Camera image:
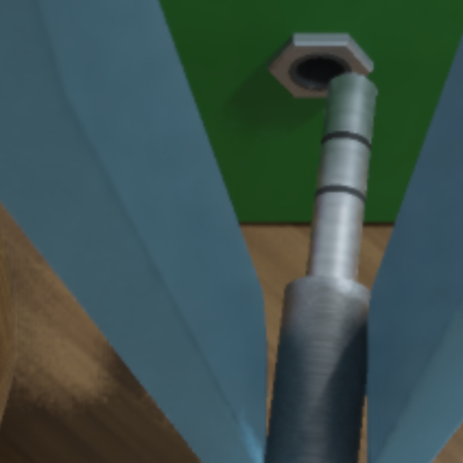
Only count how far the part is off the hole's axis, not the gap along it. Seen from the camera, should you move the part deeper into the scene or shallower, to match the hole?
Deeper
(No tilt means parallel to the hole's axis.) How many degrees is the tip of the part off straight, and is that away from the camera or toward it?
2°, toward the camera
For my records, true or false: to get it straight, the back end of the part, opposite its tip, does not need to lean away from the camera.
True
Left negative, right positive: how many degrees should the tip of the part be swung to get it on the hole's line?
-6°
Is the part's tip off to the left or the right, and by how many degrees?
The right, 6°
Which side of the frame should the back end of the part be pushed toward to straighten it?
Right
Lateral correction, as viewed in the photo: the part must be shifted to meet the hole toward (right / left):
Left
